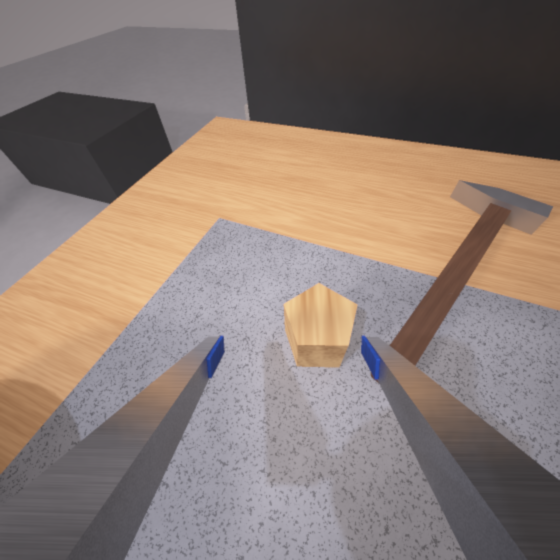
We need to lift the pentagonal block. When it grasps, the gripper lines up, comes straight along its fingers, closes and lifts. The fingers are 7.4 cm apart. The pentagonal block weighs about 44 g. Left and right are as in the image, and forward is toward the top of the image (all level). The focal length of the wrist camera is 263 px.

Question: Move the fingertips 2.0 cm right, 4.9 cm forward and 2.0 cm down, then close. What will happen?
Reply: The fingers miss it, and close on air.
